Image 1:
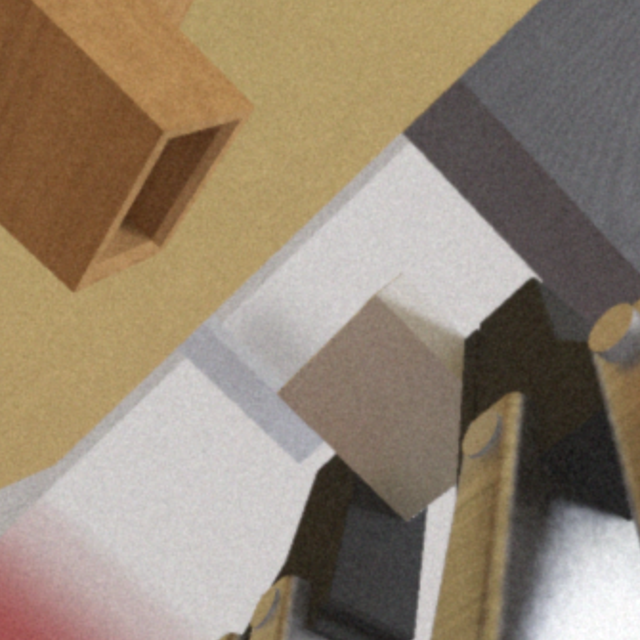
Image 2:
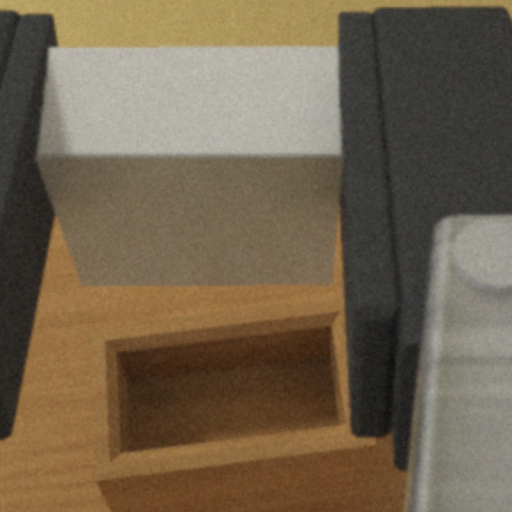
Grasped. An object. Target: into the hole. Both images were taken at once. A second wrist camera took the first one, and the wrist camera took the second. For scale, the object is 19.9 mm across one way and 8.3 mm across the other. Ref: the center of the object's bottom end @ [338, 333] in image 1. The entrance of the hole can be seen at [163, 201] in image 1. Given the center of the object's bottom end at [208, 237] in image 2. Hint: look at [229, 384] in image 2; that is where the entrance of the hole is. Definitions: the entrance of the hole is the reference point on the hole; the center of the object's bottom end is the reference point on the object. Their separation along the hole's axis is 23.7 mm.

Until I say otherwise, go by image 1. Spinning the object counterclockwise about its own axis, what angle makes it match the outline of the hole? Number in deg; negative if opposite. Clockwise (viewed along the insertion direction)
+7
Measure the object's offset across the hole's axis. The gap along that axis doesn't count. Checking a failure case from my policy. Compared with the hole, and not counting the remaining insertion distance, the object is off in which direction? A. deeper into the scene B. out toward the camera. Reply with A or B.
A
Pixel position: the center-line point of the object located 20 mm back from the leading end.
[452, 448]
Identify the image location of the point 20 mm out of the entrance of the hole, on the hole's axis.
[294, 329]
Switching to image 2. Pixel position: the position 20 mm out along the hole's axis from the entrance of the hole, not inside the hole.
[218, 309]
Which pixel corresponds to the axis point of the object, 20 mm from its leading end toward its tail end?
[194, 120]
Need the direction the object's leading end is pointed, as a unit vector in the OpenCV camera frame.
[0.00, 0.57, 0.82]
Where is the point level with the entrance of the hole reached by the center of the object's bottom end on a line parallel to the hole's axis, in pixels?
[222, 335]
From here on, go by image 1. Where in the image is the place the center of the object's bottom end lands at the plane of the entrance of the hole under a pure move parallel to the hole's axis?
[192, 189]
